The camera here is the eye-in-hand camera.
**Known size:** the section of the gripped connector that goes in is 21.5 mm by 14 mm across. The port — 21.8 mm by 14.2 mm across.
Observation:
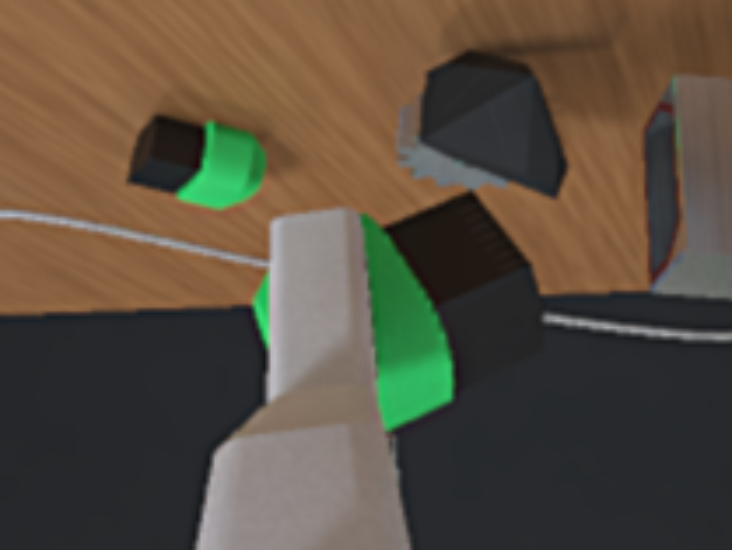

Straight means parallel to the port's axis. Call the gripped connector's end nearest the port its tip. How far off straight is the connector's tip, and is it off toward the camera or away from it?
15°, away from the camera
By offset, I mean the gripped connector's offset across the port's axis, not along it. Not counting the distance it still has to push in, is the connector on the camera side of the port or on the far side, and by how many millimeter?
On the camera side, 3.4 mm.
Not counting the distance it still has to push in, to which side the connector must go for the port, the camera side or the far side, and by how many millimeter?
To the far side, 3.4 mm.
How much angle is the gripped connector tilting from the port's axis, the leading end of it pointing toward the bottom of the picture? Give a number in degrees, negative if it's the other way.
-26
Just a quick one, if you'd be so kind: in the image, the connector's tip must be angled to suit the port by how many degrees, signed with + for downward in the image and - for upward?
+26°
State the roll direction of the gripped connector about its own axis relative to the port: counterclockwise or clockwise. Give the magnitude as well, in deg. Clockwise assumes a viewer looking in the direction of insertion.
24° counterclockwise
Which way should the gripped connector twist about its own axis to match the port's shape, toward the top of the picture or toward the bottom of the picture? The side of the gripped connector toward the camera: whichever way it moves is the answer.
down
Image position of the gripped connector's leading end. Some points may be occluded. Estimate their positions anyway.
[502, 259]
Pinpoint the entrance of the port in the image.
[660, 184]
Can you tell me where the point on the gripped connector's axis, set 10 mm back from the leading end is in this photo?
[436, 289]
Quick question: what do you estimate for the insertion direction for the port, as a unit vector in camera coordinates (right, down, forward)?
[1.00, 0.07, -0.02]
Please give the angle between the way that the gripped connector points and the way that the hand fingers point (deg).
70
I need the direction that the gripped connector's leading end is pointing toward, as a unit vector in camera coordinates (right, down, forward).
[0.90, -0.34, 0.27]
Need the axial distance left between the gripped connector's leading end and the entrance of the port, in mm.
21.4
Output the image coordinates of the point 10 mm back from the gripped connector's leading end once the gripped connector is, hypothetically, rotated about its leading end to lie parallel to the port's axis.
[428, 254]
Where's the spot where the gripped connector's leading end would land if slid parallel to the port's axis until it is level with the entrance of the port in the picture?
[663, 272]
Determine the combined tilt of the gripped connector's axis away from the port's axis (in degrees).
30
